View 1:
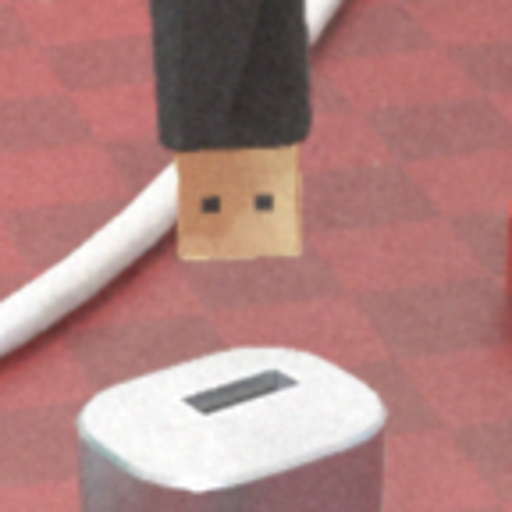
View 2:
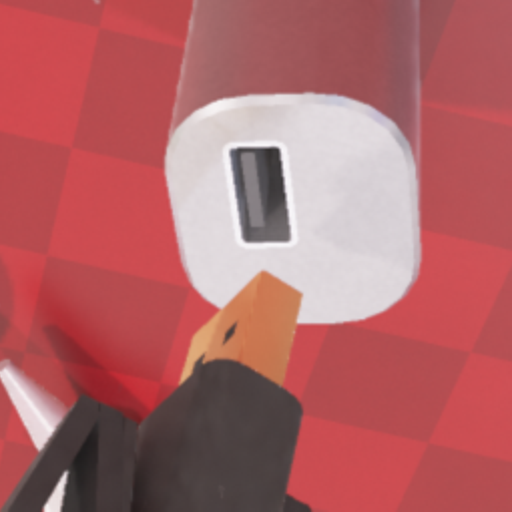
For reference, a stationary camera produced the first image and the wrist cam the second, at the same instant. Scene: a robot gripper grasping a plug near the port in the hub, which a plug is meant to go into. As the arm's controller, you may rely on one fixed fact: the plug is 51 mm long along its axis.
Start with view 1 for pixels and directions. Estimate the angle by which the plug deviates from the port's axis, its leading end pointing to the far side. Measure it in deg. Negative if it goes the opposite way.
-5
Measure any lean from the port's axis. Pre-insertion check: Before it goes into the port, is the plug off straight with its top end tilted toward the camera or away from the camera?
Its top end is tilted 5° away from the camera.
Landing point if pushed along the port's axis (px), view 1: (240, 391)
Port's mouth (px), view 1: (240, 391)
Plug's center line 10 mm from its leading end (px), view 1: (236, 155)
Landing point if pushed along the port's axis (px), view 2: (260, 195)
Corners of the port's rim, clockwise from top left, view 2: (227, 146), (280, 145), (292, 242), (242, 243)
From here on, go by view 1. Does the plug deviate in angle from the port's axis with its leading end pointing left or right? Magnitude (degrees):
3 degrees right
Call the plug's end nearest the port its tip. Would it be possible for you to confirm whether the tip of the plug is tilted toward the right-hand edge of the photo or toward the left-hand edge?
It is tilted toward the right-hand edge.
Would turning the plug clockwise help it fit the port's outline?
No.
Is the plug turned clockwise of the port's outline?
Yes.
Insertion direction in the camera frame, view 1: [0.05, 0.85, 0.52]
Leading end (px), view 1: (241, 250)
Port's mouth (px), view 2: (261, 195)
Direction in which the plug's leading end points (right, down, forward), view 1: [0.10, 0.90, 0.43]
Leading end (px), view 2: (247, 314)
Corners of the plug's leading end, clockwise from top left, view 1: (183, 245), (302, 240), (300, 256), (180, 260)
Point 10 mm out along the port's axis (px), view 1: (241, 304)
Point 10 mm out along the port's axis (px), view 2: (253, 267)
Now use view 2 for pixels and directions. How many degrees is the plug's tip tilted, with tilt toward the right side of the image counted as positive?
6°
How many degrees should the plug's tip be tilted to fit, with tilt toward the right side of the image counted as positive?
-6°
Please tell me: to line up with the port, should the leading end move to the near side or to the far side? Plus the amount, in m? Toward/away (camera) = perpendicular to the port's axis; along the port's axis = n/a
0.0000 m
